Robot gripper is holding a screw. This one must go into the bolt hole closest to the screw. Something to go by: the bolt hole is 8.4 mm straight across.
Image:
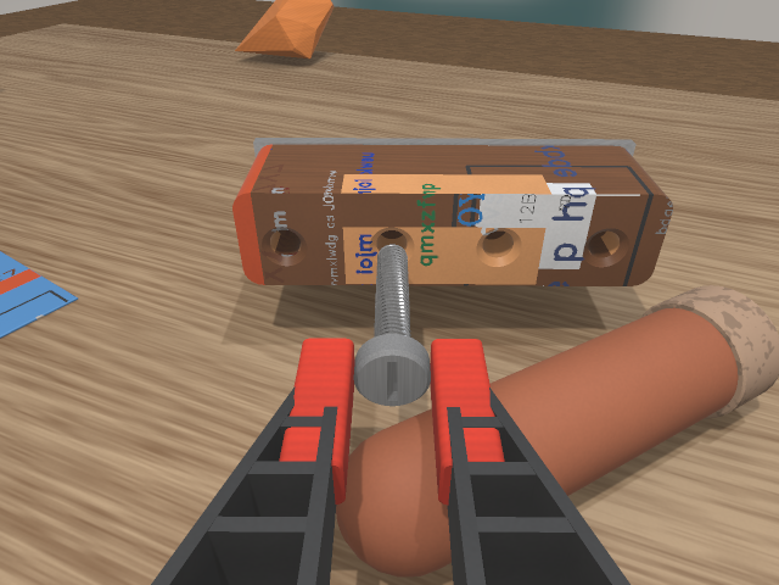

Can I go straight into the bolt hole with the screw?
Yes. It's lined up and straight, so slide it straight in.
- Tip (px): (392, 256)
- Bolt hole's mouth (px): (391, 247)
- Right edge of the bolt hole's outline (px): (407, 247)
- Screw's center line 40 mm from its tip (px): (392, 359)
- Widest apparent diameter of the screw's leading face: 29 px
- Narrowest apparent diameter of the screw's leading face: 25 px
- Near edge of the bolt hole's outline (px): (391, 233)
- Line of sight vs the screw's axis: 31°
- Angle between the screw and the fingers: 0°
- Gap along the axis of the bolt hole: 4.9 mm
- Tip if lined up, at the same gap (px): (391, 256)
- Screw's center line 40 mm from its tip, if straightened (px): (391, 359)
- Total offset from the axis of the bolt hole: 0.2 mm
